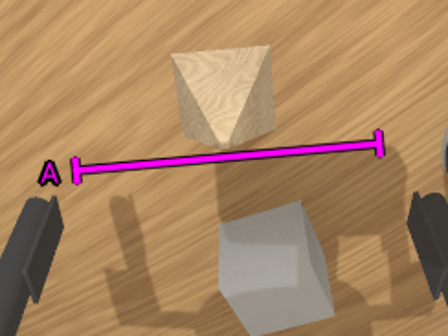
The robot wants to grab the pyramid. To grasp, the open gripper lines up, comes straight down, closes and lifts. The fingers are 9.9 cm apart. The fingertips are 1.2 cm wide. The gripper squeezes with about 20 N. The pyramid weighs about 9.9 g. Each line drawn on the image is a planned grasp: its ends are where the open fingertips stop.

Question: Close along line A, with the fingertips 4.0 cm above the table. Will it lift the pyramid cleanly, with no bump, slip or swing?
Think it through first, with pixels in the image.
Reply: Open fingertips: (76, 170) and (379, 143)
Way in: clear.
Between the pads: nothing. They close 0.6 cm short of it.
Answer: No
